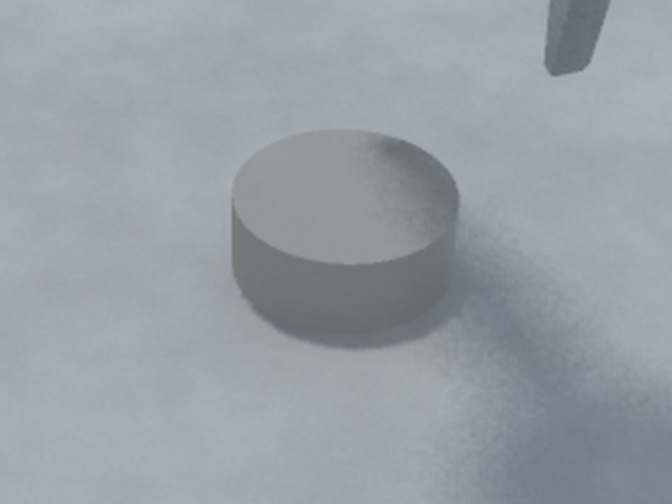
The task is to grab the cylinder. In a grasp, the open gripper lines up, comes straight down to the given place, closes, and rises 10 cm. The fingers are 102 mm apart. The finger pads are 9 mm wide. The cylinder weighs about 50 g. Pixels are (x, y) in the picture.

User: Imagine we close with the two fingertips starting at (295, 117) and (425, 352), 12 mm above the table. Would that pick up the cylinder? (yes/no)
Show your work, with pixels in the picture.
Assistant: Way in: clear.
The fingers overlap it by 10 mm from their tips.
Width at the pads: 56 mm
Once gripped, the pads press on it head-on.
Weight: about 50 g
Center of mass: (344, 228), 3 mm horizontally from the middle of where it's gripped
The pads can hold that.
Answer: yes
